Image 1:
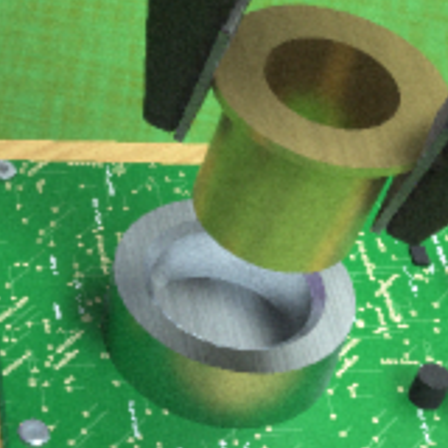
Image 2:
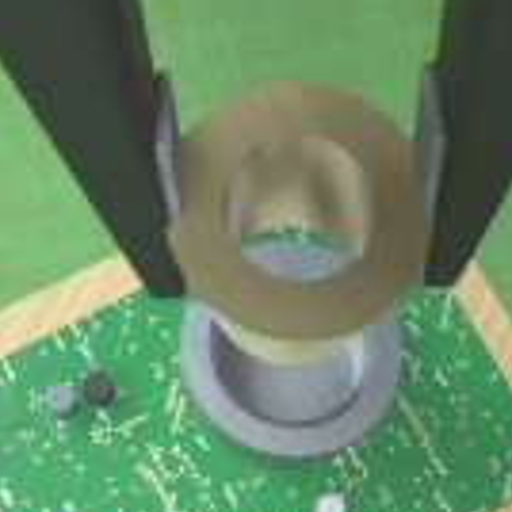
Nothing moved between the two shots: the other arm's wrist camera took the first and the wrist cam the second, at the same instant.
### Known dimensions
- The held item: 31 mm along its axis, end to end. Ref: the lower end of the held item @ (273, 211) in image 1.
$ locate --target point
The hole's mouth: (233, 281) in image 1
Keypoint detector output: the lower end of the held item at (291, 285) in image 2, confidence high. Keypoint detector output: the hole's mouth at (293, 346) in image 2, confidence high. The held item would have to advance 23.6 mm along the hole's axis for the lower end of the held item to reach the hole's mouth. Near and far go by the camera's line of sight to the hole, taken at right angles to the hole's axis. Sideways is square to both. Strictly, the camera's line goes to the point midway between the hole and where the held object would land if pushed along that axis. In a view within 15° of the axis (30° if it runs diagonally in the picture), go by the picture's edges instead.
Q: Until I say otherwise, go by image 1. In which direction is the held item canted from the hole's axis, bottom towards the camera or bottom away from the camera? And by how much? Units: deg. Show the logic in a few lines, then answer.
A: If it were straight, the held item would be seen about 48° from end-on
It's seen about 48° from end-on
Its back end leans 48 - 48 = 0°
Answer: 0°
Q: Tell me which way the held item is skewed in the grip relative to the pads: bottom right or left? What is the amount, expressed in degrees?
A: 4° right
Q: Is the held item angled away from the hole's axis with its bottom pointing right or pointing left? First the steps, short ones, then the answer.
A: Bottom at (273, 211)
30 mm back along its center line: (329, 86)
If it were straight, that would be at (316, 81)
The difference has a component of 14.6 px right
At about 6.44 px/mm, that's 14.6 / 6.44 = 2.3 mm
Its back end leans asin(2.3 / 30) = 4° that way, so its bottom points left
Answer: Left
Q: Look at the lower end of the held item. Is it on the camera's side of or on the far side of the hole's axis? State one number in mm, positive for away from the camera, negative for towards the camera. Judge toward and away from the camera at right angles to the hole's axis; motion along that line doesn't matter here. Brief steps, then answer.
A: Image 1: bottom at (273, 211), hole at (233, 281)
Image 2: bottom at (291, 285), hole at (293, 346)
Let g be the gap along the axis, d the offset away from image 1's camera, and s the offset to the right in image 1
s ≈ 2.9 mm
In image 1 it looks 13.9 mm out along the axis: 0.71 g + 0.71 d = 13.9
In image 2 it looks 9.6 mm out along the axis: 0.32 g - 0.83 d - 0.46 s = 9.6
Solving: g = 23.6 mm, d = -4.1 mm
Answer: -4.1
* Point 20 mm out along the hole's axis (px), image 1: (257, 206)
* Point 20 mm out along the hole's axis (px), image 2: (307, 312)
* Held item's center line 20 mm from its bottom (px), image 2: (296, 238)
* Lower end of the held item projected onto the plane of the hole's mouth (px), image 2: (276, 328)
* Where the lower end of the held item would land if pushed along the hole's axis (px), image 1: (244, 300)
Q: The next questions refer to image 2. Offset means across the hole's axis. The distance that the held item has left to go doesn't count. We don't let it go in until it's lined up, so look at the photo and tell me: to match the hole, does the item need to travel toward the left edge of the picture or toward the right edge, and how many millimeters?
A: Toward the right edge, 4.4 mm
